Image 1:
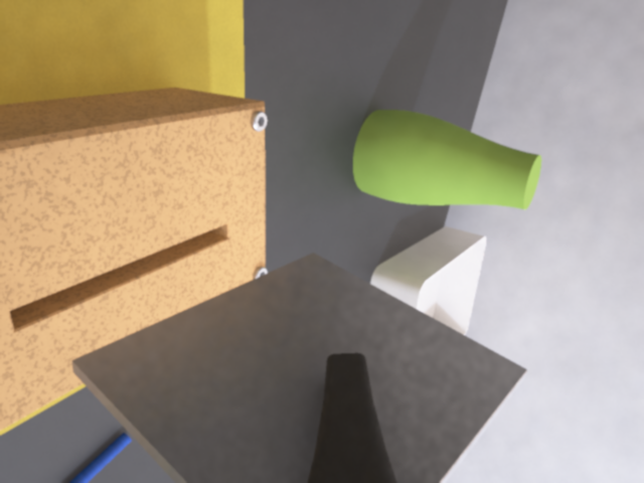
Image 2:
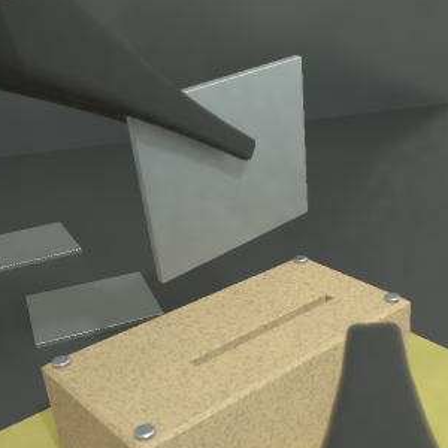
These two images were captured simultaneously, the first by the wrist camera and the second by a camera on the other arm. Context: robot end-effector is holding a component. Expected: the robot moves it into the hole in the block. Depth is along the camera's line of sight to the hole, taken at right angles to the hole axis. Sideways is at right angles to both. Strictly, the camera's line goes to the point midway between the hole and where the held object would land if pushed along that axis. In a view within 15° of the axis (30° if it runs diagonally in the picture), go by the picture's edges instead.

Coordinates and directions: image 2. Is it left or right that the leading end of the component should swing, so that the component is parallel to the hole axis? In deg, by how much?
left, 1 deg
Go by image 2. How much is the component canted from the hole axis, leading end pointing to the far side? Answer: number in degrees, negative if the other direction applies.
9
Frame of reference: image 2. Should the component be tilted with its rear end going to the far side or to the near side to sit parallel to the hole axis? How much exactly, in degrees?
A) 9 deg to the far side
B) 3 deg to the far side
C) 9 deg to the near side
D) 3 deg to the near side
A
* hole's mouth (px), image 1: (140, 267)
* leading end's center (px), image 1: (216, 300)
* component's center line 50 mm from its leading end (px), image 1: (396, 428)
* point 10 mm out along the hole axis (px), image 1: (164, 278)
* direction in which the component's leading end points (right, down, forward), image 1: [-0.75, -0.39, 0.53]
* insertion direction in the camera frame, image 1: [-0.82, -0.26, 0.50]
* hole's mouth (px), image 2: (266, 326)
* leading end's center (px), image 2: (238, 243)
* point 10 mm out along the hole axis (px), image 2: (265, 304)
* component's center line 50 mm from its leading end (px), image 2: (224, 113)
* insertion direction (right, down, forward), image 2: [0.02, 0.90, 0.43]
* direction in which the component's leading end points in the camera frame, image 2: [0.00, 0.83, 0.56]
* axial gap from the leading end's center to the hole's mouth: 35.6 mm
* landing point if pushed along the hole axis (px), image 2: (246, 327)
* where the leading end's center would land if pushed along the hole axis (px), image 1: (120, 257)
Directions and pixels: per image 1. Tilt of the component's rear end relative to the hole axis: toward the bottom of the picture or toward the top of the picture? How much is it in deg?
down, 9 deg
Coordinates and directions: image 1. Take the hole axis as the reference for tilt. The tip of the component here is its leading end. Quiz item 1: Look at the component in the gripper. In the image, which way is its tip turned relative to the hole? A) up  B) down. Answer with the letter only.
A
